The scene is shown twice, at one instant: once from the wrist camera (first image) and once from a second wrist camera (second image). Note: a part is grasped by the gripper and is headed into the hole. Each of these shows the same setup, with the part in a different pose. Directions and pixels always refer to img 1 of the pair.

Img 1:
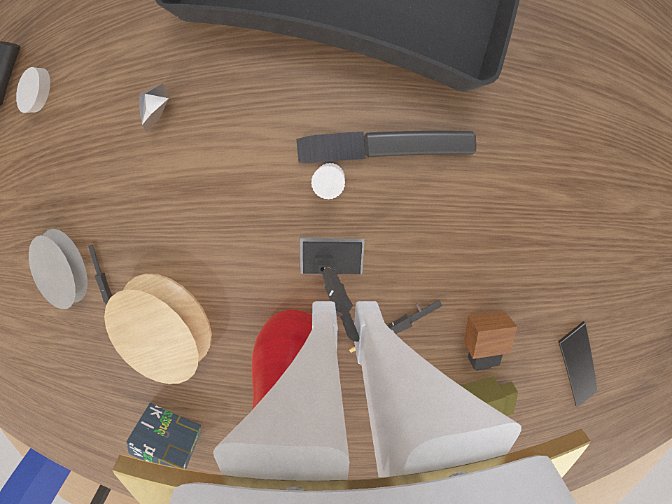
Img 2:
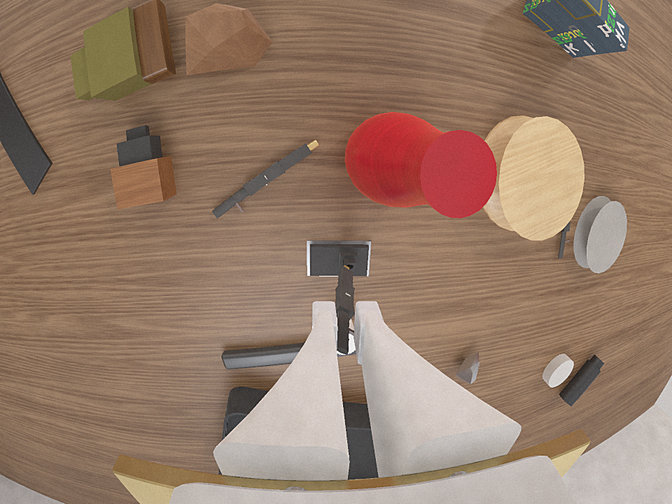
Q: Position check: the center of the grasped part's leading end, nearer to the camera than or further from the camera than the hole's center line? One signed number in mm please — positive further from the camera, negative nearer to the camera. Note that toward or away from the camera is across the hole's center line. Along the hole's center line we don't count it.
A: 0

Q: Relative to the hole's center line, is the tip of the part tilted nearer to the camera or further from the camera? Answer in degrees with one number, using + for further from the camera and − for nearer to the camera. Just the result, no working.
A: 2

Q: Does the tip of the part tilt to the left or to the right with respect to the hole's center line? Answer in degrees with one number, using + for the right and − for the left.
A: -6
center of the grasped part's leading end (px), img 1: (327, 269)
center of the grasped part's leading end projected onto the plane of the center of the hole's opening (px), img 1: (327, 268)

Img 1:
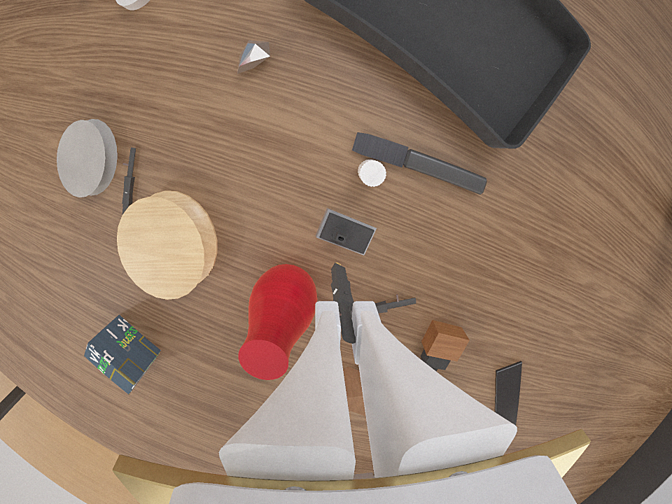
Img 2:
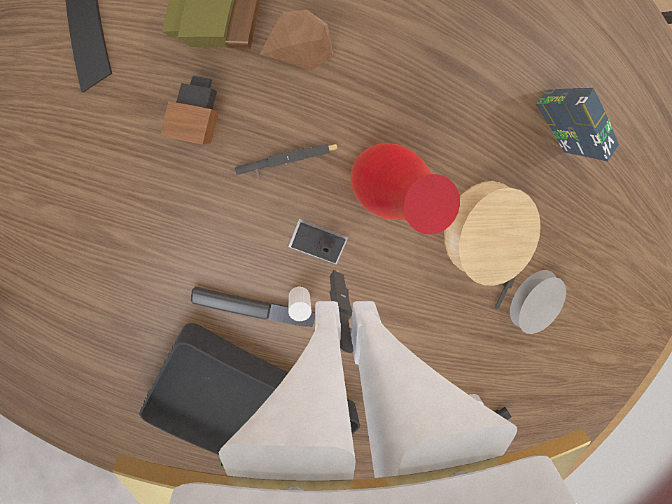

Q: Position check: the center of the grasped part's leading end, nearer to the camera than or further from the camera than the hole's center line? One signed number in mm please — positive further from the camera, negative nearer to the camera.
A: 1

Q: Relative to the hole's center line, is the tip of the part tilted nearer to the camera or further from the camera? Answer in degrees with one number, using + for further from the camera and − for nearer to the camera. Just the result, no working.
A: 0

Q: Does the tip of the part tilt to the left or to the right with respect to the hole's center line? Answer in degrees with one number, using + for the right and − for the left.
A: 0
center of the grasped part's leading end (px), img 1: (337, 264)
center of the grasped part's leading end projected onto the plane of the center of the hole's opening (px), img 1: (333, 241)

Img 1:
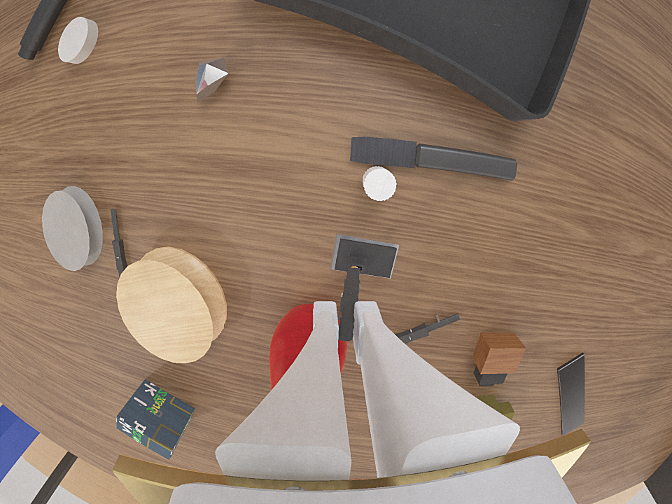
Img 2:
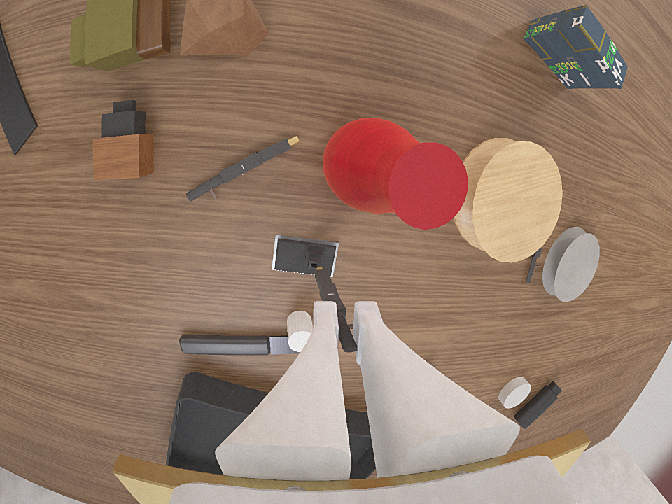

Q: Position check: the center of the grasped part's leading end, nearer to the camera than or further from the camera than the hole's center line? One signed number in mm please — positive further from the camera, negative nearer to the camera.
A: -2

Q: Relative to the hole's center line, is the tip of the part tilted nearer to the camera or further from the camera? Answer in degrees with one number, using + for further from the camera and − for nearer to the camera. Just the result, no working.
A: 3

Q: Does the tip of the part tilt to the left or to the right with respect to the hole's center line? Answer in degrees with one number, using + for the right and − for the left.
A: 6
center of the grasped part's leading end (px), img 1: (354, 268)
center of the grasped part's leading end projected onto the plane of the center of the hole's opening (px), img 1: (353, 266)

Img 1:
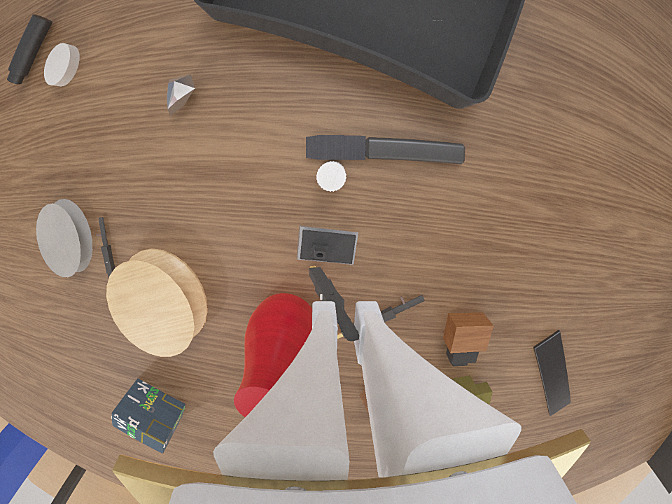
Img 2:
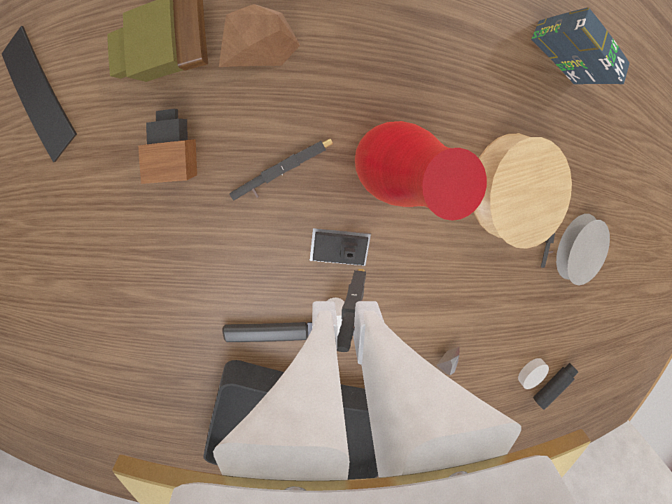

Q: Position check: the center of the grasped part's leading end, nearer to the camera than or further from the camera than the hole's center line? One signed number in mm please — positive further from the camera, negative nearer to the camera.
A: 0

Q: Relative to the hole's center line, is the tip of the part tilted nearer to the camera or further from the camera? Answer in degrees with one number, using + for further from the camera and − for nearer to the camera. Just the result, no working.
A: 0

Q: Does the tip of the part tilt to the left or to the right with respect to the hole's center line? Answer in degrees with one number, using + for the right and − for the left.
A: -13
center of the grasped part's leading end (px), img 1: (312, 267)
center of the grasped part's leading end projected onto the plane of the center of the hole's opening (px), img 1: (313, 254)

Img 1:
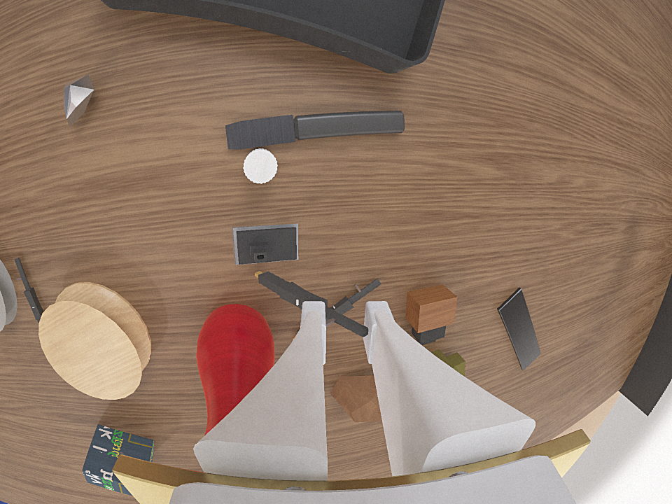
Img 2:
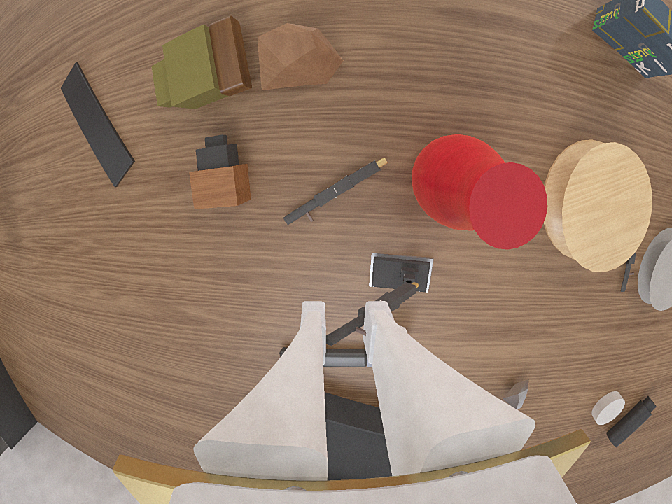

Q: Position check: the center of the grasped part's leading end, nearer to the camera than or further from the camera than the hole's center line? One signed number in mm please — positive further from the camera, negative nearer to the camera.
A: 4

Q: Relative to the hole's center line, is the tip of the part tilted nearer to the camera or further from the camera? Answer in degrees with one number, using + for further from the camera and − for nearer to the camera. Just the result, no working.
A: -6

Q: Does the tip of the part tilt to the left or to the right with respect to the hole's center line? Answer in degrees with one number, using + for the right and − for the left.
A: -28
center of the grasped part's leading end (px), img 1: (257, 273)
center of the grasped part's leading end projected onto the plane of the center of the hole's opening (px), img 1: (255, 265)
